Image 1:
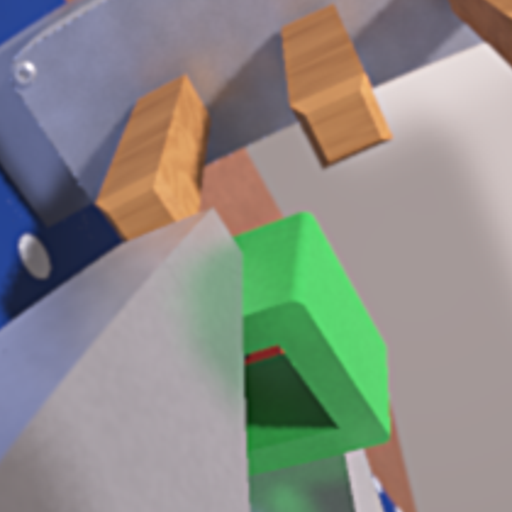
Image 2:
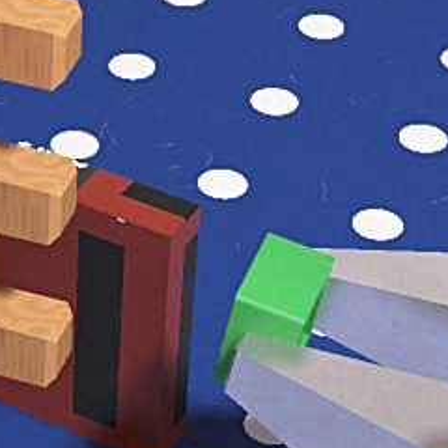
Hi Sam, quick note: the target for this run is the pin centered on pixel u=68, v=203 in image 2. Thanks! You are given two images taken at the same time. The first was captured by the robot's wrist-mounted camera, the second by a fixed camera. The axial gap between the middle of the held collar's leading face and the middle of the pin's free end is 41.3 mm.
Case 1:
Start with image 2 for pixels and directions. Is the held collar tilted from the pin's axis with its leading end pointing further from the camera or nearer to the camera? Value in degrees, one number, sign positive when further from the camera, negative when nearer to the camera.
-5
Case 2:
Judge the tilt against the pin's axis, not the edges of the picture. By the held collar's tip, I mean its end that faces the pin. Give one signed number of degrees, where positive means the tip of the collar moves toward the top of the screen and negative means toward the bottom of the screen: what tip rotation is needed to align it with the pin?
-7
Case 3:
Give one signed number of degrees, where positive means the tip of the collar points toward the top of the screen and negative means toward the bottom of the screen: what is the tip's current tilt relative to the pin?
7
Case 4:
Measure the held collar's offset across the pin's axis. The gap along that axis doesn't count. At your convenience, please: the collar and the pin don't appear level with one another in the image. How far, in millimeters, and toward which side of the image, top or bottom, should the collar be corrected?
Toward the top, 13.1 mm
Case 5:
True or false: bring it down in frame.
False
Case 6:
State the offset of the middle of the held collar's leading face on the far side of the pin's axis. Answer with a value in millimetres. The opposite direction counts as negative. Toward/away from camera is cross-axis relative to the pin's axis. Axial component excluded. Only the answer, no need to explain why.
12.1
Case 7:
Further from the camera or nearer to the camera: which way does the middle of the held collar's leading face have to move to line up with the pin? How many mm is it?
Nearer, 12.1 mm
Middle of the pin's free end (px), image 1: [344, 126]
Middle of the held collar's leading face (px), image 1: [264, 313]
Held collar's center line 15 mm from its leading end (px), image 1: [251, 399]
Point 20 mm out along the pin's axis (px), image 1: [359, 177]
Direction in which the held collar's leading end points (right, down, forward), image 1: [-0.06, -0.63, 0.78]
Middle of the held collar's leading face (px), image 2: [240, 304]
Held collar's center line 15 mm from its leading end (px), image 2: [302, 328]
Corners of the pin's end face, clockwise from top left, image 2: [77, 171], [75, 209], [59, 235], [60, 197]
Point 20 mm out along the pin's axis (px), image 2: [152, 223]
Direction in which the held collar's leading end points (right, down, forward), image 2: [-0.91, -0.34, 0.24]
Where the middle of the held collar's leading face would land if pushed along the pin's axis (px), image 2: [68, 262]
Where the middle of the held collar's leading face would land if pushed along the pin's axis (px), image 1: [259, 171]
